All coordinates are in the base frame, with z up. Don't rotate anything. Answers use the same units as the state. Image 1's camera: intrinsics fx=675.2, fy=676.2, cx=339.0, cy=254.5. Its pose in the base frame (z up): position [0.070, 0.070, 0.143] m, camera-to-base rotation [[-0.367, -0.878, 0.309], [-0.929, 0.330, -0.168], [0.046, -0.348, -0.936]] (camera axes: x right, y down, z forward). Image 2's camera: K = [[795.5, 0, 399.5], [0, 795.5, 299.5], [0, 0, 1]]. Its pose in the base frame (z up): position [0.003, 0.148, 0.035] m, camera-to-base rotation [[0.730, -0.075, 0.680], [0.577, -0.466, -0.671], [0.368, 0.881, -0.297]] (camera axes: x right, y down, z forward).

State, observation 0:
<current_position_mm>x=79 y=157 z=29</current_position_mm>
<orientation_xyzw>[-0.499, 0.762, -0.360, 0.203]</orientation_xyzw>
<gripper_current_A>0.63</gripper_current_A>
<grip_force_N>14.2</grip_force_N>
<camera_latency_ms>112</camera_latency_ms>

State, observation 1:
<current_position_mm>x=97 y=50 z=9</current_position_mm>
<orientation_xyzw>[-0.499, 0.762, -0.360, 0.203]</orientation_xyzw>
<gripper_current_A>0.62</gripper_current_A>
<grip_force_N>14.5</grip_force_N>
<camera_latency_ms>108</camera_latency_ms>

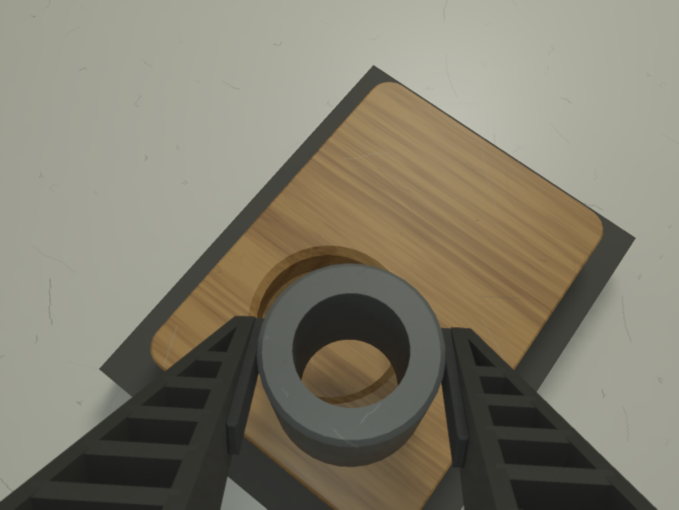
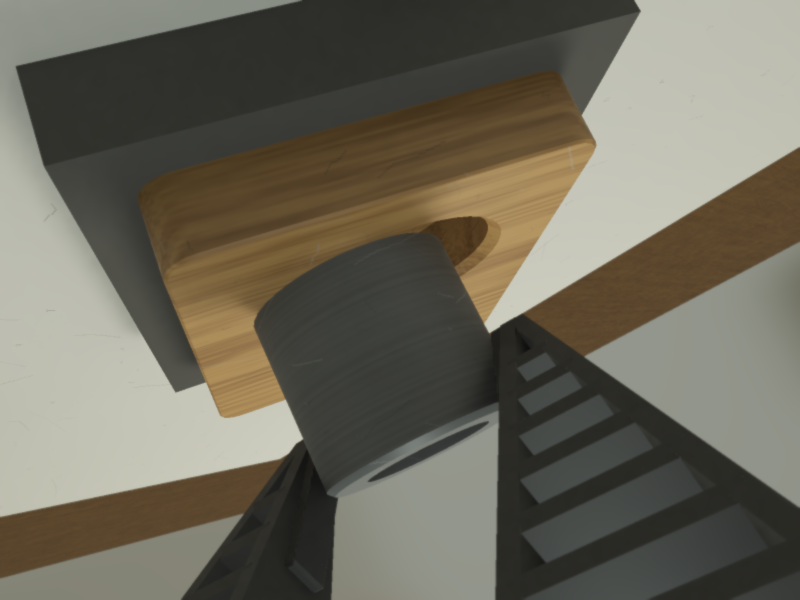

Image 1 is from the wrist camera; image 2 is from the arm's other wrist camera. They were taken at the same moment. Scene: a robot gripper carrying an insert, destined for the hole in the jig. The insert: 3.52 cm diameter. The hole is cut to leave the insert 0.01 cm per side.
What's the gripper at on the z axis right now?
9
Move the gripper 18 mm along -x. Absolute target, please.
x=79 y=50 z=9
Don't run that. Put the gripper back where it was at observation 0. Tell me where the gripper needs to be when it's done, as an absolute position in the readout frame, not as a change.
x=79 y=157 z=29
